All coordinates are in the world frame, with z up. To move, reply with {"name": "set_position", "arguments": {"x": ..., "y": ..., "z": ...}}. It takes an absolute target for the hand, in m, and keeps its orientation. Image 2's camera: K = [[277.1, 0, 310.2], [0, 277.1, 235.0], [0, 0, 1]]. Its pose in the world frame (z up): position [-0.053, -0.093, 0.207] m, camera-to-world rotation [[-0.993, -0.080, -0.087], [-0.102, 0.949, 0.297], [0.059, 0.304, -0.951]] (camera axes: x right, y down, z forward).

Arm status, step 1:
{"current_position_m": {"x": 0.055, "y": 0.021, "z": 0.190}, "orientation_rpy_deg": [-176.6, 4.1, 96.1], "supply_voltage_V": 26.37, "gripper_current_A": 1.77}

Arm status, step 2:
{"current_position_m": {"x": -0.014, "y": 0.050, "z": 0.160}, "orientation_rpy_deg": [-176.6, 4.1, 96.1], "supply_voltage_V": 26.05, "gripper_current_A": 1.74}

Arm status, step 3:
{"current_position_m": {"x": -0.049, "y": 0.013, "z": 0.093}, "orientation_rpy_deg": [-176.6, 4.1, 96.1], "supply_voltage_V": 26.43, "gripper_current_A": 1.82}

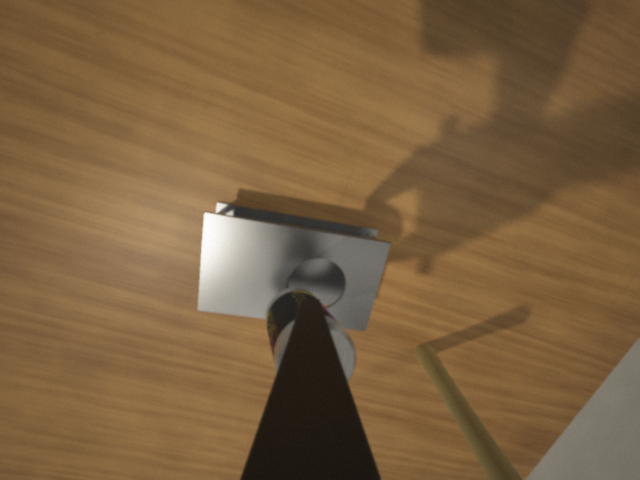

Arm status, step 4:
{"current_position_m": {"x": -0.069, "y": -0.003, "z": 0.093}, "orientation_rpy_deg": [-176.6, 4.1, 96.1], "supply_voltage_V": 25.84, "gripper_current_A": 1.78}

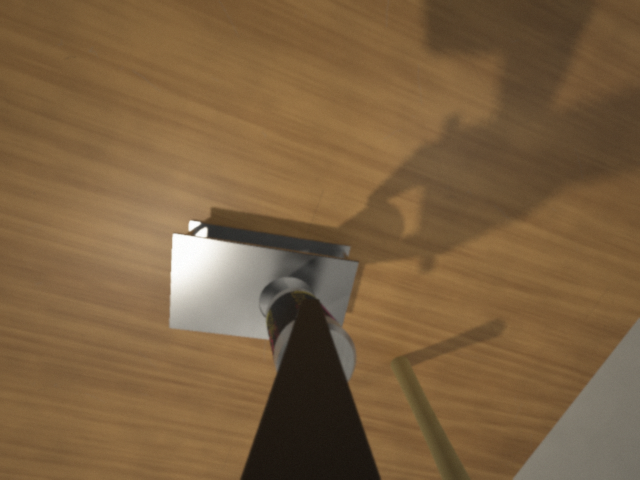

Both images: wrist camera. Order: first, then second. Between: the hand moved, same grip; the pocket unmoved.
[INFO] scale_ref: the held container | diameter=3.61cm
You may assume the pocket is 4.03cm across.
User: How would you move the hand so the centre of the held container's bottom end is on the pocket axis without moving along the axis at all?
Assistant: {"name": "set_position", "arguments": {"x": -0.065, "y": 0.000, "z": 0.093}}
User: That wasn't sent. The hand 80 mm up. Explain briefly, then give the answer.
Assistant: Now at {"x": -0.069, "y": -0.003, "z": 0.093}
Move by {"x": 0.000, "y": 0.000, "z": 0.080}
x: -0.069 + 0.000 = -0.069
y: -0.003 + 0.000 = -0.003
z: 0.093 + 0.080 = 0.173
So: {"name": "set_position", "arguments": {"x": -0.069, "y": -0.003, "z": 0.173}}
